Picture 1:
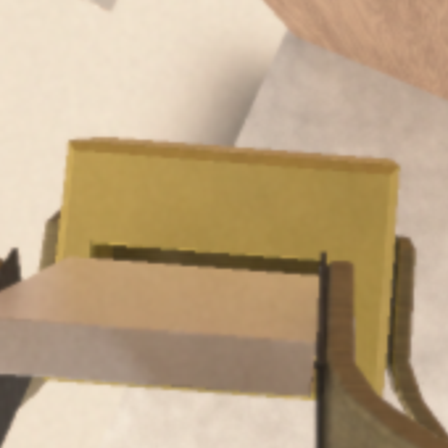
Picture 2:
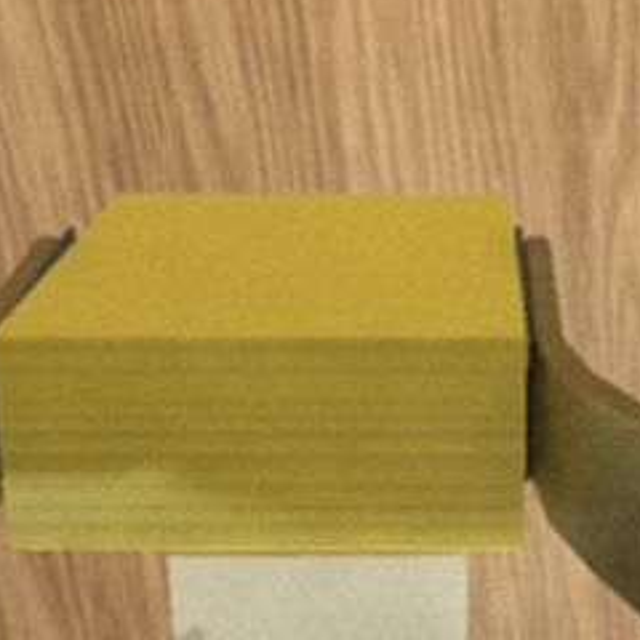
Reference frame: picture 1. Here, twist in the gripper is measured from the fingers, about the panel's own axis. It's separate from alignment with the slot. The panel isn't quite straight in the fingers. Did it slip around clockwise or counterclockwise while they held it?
It slipped around clockwise, 4 degrees.
